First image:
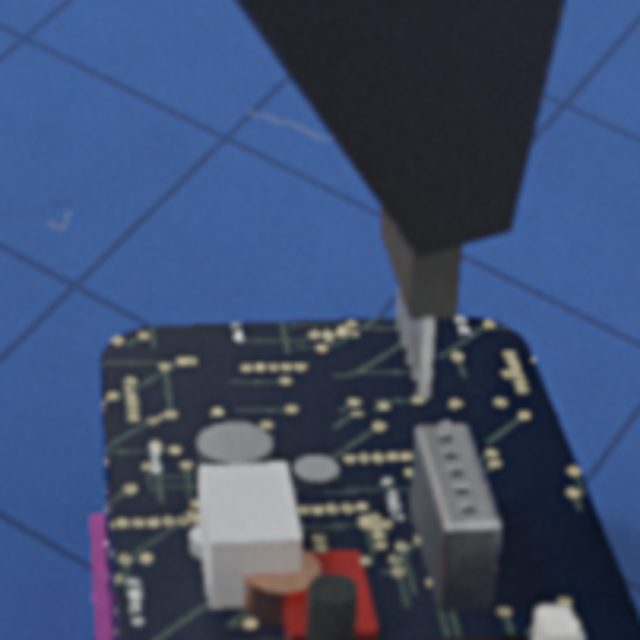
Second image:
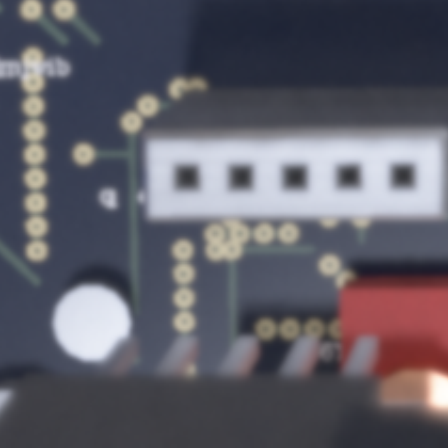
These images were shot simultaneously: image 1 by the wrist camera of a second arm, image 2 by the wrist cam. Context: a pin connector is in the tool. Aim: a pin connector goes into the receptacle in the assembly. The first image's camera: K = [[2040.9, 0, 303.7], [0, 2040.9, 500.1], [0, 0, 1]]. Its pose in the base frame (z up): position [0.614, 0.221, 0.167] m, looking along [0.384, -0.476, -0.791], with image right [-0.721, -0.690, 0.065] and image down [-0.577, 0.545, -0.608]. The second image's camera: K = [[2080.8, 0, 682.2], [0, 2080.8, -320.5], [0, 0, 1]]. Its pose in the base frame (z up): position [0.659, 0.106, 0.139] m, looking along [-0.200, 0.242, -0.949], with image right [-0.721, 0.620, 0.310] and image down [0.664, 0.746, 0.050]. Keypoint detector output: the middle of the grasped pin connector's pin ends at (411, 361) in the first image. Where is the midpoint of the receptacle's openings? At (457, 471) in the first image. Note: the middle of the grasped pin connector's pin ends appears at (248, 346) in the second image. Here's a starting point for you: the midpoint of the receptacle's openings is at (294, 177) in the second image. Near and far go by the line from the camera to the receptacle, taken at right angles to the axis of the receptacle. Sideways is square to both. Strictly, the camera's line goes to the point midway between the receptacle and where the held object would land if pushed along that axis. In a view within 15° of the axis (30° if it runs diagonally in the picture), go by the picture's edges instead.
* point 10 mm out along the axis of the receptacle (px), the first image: (466, 361)
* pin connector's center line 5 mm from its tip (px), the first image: (415, 302)
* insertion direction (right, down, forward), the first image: [-0.03, 0.82, 0.57]
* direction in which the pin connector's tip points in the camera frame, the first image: [-0.02, 0.83, 0.55]
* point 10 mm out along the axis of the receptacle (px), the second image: (250, 246)
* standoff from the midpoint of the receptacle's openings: 0.010 m
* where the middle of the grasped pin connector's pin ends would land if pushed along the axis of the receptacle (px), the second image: (293, 265)
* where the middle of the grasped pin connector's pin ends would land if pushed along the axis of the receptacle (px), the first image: (404, 473)
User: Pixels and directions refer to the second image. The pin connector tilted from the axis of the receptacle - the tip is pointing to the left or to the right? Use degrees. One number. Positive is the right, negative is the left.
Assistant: +0.7
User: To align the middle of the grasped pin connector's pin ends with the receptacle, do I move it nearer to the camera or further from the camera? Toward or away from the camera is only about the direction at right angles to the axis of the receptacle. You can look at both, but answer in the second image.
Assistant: nearer
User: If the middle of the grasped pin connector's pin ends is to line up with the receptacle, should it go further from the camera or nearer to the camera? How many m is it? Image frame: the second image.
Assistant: 0.004 m nearer
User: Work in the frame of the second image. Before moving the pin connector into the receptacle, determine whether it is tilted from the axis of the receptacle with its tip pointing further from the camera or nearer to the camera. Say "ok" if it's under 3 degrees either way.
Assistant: ok
